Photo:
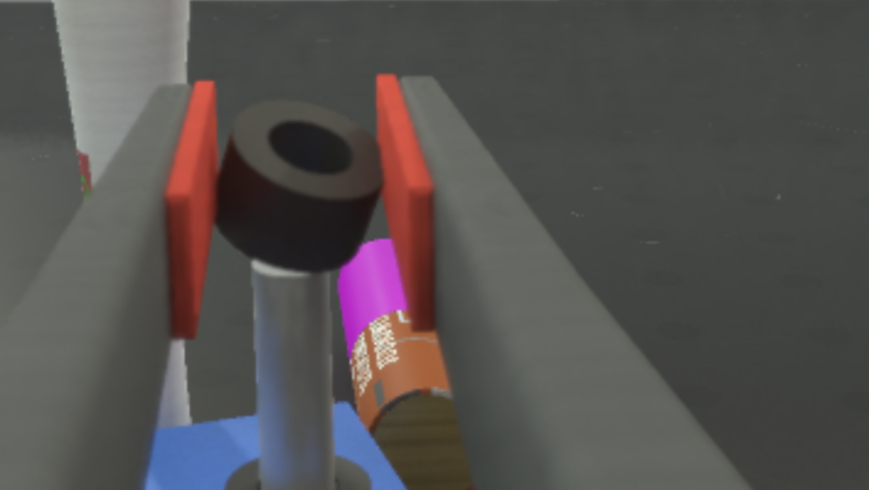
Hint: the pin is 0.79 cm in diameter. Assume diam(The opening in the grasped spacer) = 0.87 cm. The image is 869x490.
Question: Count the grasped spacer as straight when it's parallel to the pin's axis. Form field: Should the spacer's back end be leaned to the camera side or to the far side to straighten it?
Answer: The back end should be leaned 19° to the far side.

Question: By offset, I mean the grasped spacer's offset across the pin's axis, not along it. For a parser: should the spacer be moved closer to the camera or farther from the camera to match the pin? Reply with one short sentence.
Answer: It should be moved farther from the camera.

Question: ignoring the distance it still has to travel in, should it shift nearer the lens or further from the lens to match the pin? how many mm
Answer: further from the lens, 4.3 mm

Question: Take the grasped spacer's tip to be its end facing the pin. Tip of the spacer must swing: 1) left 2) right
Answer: 2

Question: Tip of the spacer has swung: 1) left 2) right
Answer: 1

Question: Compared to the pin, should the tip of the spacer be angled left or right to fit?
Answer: Right.
